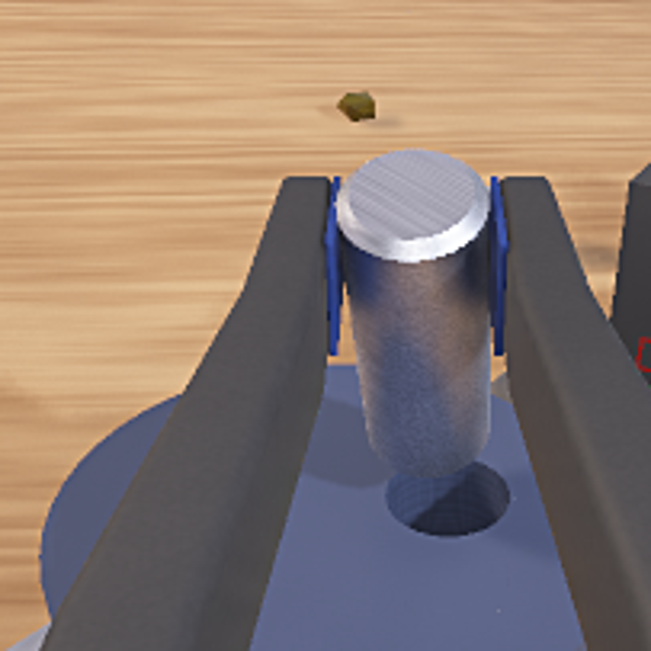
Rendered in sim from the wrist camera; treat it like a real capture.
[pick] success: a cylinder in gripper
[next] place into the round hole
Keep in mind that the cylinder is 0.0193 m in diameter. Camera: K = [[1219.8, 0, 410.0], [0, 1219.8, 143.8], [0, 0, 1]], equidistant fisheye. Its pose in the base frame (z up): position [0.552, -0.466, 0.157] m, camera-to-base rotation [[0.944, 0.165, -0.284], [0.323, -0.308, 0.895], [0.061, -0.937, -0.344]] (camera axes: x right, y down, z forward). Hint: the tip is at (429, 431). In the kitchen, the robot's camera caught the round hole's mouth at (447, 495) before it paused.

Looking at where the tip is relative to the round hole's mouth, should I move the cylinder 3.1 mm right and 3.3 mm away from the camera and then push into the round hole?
No. That move goes the wrong way. Swing the cylinder's tail end 2.5 degrees right and 19.1 degrees away from the camera, pivoting on its tip. Move the cylinder 3.1 mm right and 3.3 mm toward the camera. Then guide it straight in.
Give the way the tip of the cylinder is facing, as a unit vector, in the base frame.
[-0.03, 0.41, -0.91]
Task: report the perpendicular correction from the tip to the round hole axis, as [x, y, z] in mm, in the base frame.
[4.0, -2.3, -0.1]
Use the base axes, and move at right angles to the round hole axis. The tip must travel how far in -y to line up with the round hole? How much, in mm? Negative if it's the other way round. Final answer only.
2.3
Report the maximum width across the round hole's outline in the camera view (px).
125 px
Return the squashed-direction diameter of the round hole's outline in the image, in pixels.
80 px
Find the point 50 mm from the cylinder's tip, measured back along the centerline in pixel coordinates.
(412, 212)
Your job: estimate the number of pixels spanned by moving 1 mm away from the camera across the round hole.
4.1
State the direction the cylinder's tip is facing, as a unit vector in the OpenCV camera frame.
[0.05, 0.73, 0.69]
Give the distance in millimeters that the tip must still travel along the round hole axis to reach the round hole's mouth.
10.3 mm
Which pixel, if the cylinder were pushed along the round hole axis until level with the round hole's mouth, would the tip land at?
(428, 481)
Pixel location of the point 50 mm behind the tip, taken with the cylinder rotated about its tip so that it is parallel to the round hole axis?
(431, 139)
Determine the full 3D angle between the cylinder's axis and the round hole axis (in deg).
19.3 degrees
